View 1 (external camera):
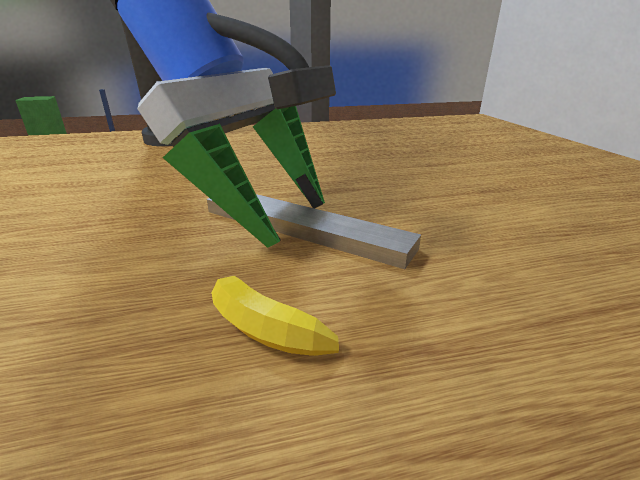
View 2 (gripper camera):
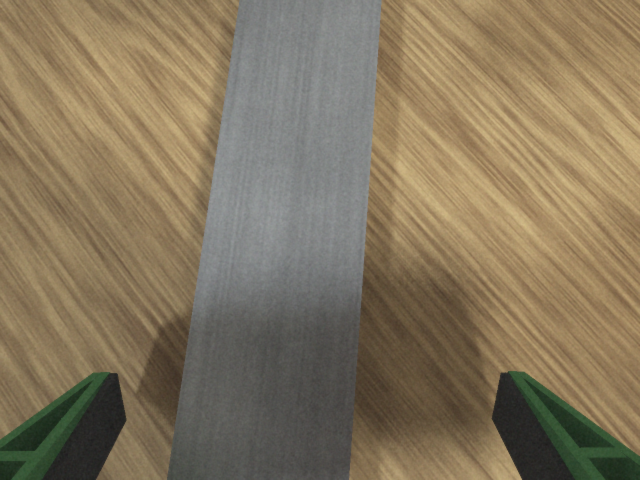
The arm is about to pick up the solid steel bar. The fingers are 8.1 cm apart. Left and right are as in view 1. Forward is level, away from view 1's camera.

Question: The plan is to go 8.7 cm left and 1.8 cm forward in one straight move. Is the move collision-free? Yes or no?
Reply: No
